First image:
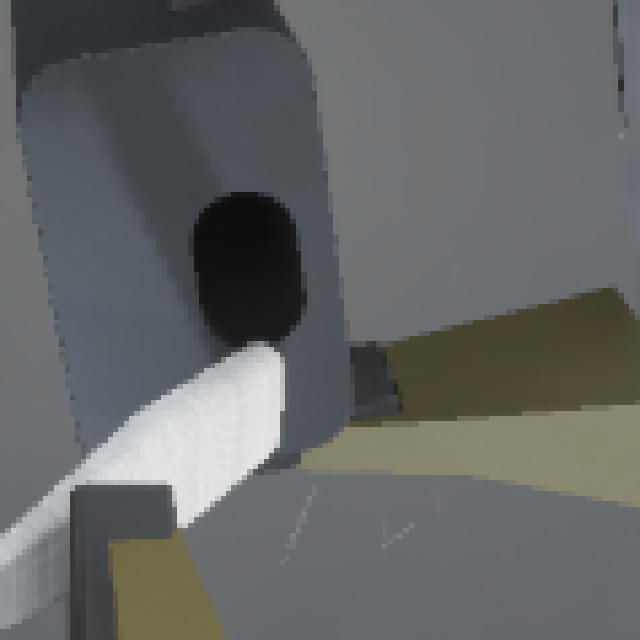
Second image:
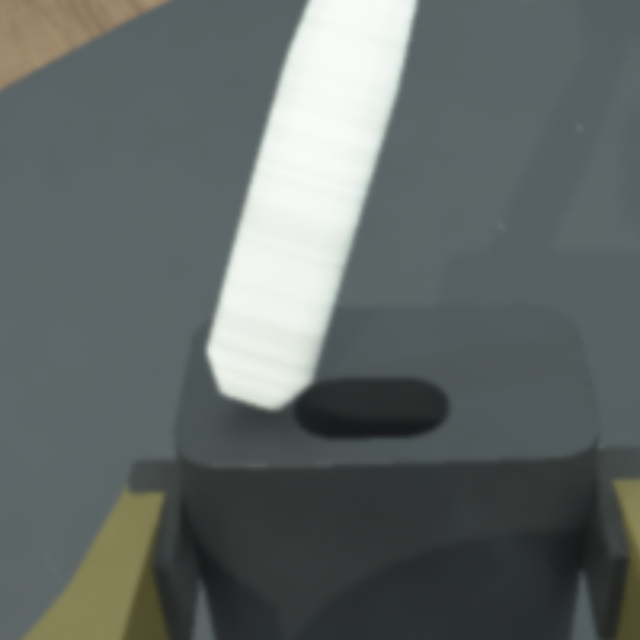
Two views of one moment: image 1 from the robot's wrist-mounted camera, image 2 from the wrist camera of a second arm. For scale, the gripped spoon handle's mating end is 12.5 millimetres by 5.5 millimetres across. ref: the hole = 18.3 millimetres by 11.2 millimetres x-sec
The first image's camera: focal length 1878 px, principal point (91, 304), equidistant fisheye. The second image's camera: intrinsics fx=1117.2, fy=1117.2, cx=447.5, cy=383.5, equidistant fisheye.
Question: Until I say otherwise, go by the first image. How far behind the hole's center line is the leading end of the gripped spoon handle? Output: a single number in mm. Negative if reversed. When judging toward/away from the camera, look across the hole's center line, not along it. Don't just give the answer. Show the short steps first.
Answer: The first image: leading end at (266, 394), hole at (248, 271)
The second image: leading end at (250, 397), hole at (371, 407)
Let g be the gap along the axis, d the offset away from the first image's camera, and s the offset to the right in the first image
s ≈ -2.3 mm
In the first image it looks 13.2 mm out along the axis: 0.41 g + 0.91 d + 0.01 s = 13.2
In the second image it looks 1.6 mm out along the axis: 0.77 g - 0.08 d - 0.63 s = 1.6
Solving: g = 1.6 mm, d = 13.8 mm
Answer: 13.8

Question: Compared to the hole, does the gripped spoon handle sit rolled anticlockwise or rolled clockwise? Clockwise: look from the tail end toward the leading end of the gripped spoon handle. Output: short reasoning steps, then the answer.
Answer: Across its leading end, its midline runs from (263, 428) to (268, 360)
Matched to the hole, that would run from (269, 428) to (262, 360)
So it's rolled about 10° clockwise
Answer: Clockwise

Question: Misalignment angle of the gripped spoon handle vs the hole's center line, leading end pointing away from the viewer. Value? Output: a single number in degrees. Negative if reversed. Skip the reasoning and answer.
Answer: 22

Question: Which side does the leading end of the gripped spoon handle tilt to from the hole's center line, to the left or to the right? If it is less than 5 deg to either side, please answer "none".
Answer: Right
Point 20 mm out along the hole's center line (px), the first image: (276, 352)
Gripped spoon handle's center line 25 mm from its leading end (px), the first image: (197, 444)
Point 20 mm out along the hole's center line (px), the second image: (366, 259)
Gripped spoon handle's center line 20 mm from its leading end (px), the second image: (296, 231)
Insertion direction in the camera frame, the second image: [-0.01, 0.79, 0.62]
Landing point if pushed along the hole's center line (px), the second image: (252, 409)
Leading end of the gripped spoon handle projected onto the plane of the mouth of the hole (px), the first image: (263, 387)

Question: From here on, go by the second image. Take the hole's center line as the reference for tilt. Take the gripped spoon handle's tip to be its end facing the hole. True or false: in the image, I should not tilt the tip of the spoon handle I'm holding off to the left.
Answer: True

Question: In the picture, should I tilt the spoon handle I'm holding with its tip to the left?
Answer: No
